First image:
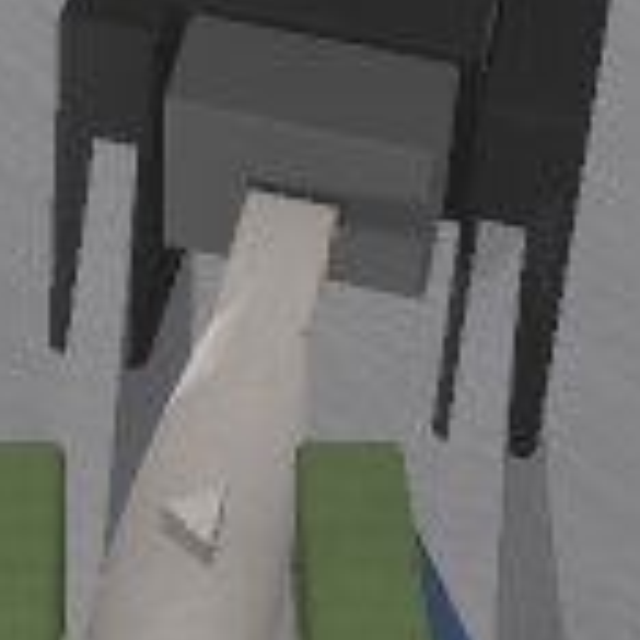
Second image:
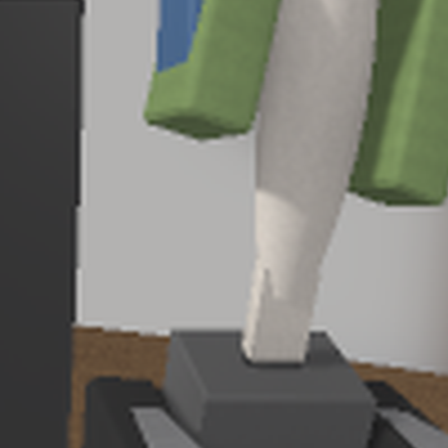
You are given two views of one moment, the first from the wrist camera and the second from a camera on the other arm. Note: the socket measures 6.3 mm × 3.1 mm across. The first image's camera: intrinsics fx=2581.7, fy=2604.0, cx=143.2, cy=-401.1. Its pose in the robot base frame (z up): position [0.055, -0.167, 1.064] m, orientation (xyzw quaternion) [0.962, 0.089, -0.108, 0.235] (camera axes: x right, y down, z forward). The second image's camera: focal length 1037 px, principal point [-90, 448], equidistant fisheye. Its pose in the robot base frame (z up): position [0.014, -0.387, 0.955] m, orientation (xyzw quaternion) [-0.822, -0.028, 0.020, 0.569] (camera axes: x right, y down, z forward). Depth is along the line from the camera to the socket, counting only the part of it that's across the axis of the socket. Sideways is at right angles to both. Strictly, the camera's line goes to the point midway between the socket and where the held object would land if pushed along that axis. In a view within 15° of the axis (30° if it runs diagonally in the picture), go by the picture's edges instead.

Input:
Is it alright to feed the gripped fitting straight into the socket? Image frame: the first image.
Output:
Yes. It's lined up and straight, so push it straight in.
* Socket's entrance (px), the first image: [295, 204]
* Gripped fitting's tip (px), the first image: [292, 211]
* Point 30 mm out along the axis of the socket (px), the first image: [188, 602]
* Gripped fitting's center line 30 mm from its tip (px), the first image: [186, 613]
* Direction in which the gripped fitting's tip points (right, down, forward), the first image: [0.25, -0.61, 0.75]
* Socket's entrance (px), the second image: [272, 360]
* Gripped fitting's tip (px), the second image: [272, 354]
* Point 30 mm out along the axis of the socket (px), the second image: [315, 79]
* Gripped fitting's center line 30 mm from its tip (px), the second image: [316, 72]
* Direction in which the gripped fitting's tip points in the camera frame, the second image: [0.00, 0.84, 0.54]
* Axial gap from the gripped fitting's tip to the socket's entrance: 0.7 mm
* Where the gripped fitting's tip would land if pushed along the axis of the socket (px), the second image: [271, 360]
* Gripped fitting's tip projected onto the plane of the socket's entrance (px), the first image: [294, 204]

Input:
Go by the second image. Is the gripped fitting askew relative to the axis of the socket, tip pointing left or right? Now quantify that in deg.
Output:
0°
